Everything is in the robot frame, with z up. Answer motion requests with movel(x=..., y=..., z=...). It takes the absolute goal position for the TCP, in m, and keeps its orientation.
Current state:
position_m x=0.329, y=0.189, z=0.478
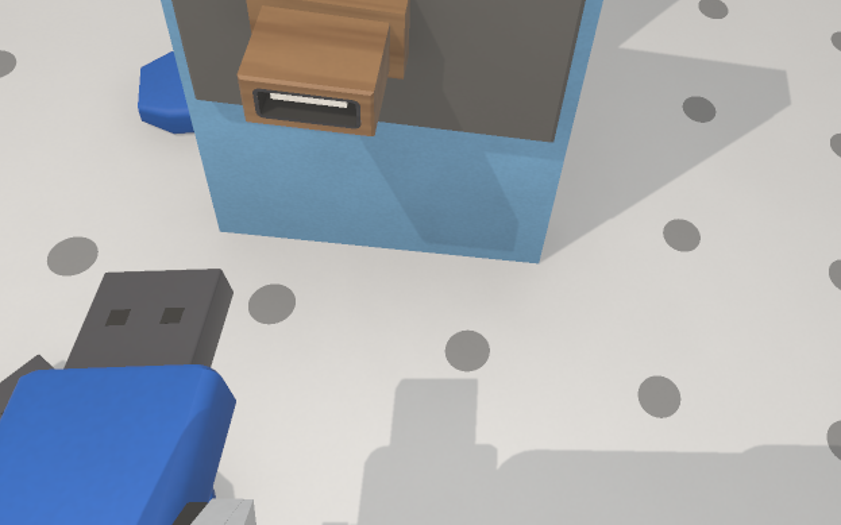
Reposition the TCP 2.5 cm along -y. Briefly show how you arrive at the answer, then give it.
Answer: Now at x=0.329, y=0.189, z=0.478
Move by x=0.000, y=-0.025, z=0.000
x: 0.329 + 0.000 = 0.329
y: 0.189 - 0.025 = 0.164
z: 0.478 + 0.000 = 0.478
=> movel(x=0.329, y=0.164, z=0.478)
